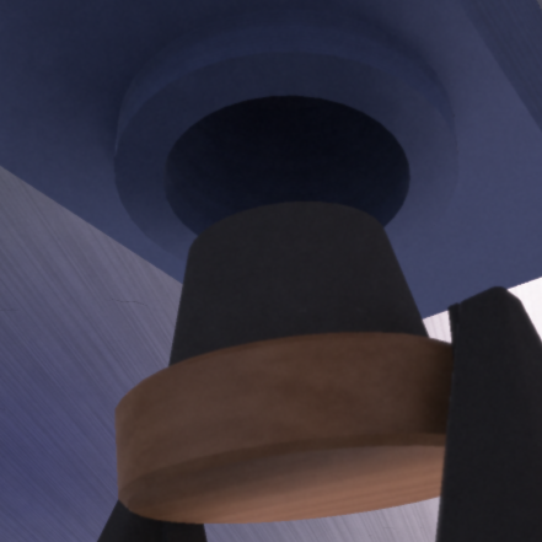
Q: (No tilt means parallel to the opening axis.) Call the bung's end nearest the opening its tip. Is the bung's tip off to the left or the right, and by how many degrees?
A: The left, 5°
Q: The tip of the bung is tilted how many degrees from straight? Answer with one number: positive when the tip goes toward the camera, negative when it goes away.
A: +9°
